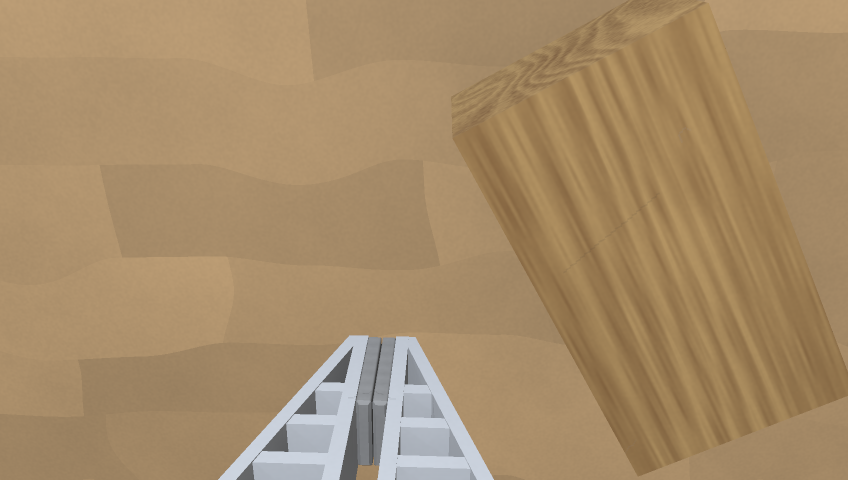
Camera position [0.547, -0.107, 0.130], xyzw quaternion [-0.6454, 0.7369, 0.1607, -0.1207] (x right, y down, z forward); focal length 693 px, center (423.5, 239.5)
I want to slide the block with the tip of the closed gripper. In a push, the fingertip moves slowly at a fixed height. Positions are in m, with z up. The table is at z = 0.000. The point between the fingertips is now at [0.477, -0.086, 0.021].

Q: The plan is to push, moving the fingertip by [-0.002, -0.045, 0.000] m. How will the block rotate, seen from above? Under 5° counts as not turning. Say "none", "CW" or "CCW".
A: CCW
